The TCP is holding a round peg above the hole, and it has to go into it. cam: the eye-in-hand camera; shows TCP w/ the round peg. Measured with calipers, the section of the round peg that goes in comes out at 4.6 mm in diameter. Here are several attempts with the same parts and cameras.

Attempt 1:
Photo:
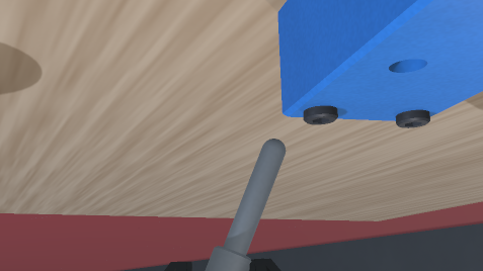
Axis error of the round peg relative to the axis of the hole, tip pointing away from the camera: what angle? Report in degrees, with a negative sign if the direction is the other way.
6
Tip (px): (277,139)
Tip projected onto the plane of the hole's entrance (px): (276,115)

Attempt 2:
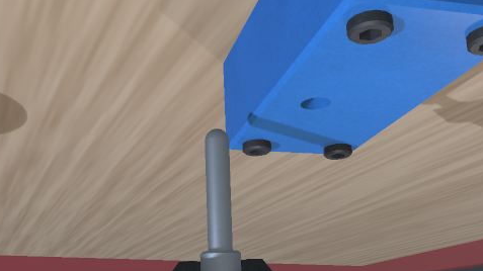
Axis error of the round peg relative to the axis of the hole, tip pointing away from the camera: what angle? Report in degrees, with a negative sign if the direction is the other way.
-6
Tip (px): (216,129)
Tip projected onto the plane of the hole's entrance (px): (215,111)

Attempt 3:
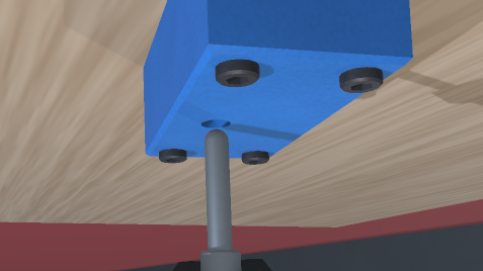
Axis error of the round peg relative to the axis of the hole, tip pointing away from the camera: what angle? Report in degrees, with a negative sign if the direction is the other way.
0
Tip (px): (216,129)
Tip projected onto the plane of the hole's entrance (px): (215,123)

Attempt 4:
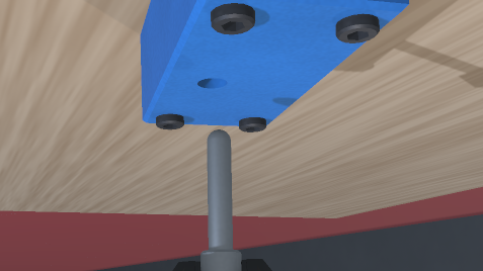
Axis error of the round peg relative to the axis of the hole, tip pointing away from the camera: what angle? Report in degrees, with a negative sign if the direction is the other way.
1
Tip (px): (218,130)
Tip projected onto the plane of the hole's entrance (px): (217,85)

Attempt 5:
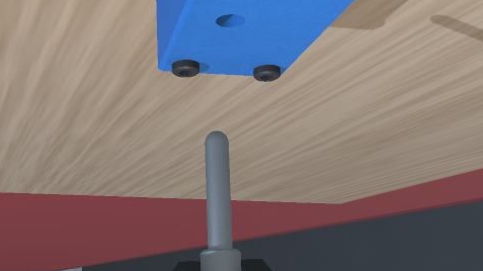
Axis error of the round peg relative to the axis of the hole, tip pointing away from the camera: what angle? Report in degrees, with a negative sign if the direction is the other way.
3
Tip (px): (216,131)
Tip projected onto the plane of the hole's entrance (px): (212,26)

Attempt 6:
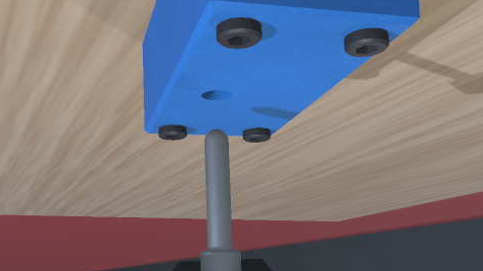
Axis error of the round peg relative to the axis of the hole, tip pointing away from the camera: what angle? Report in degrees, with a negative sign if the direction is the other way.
0
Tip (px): (216,129)
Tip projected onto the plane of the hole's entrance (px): (215,100)

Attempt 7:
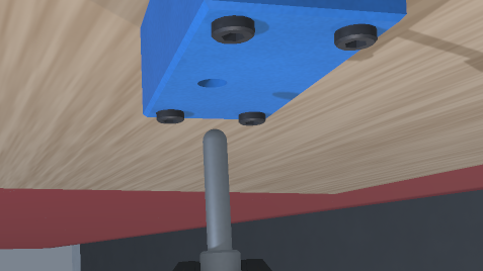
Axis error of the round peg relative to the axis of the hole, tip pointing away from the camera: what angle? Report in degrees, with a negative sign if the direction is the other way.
2
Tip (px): (214,129)
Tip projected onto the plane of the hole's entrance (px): (212,81)
